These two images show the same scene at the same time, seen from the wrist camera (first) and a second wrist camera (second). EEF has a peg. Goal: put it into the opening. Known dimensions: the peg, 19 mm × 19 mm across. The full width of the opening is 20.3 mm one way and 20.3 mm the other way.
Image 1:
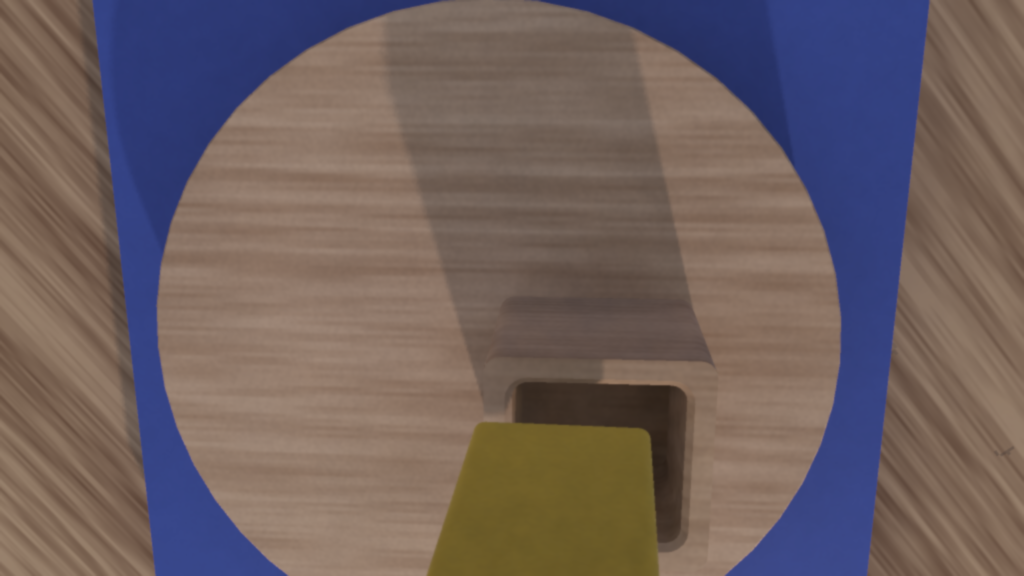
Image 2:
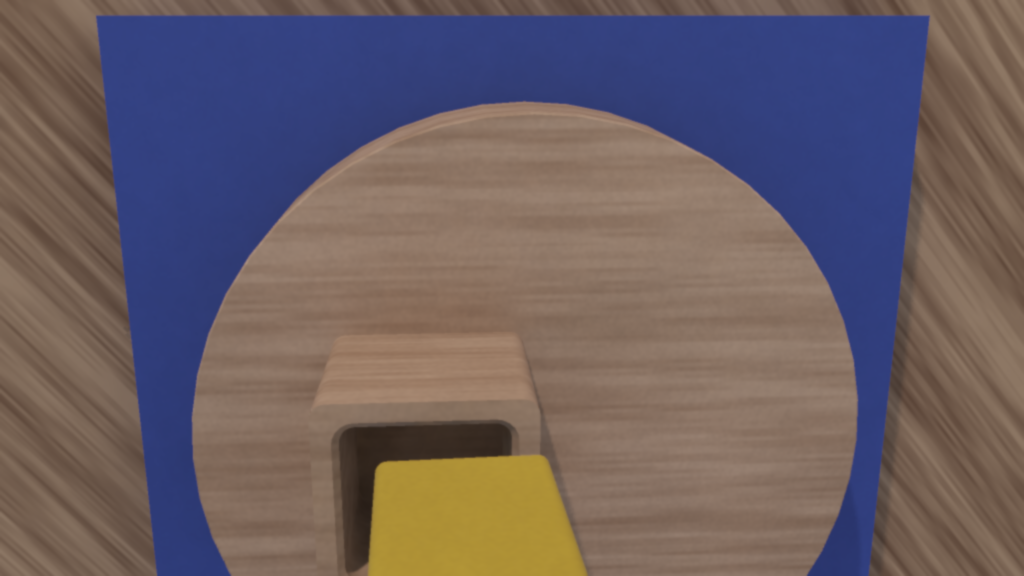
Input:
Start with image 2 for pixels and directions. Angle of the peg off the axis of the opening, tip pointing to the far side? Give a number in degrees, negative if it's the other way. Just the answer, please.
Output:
2

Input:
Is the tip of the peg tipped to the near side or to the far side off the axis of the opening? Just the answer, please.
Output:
far side

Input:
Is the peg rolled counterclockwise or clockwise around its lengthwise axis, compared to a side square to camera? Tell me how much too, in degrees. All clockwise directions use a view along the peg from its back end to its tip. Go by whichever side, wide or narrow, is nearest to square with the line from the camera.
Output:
clockwise, 5°

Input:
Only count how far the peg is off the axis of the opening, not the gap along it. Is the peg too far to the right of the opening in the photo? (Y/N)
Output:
Y

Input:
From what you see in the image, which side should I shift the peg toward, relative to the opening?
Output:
The left

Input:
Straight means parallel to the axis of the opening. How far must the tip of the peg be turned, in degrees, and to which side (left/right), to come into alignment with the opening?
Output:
2 degrees, right

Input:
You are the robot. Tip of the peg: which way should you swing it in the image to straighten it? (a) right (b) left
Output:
a

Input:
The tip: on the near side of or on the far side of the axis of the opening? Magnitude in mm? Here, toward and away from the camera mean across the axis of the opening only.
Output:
near side, 0.5 mm

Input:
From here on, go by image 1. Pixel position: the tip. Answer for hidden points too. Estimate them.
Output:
[560, 499]

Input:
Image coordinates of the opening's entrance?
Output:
[597, 467]

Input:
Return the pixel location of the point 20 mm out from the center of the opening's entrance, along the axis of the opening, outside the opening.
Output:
[600, 557]

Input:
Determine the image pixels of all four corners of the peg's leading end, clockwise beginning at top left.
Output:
[482, 425], [642, 432], [636, 572], [484, 563]

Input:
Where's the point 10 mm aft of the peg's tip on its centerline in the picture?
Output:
[555, 549]

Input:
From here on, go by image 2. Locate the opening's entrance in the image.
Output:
[427, 506]

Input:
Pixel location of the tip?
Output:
[463, 534]

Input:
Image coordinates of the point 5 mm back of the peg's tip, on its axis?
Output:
[466, 556]

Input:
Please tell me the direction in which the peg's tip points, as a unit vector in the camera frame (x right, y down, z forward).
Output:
[-0.10, -0.23, 0.97]

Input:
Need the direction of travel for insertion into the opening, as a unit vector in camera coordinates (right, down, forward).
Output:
[-0.07, -0.27, 0.96]

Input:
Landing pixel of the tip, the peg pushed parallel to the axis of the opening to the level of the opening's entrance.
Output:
[462, 502]

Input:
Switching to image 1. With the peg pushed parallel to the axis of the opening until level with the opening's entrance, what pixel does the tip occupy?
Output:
[562, 469]
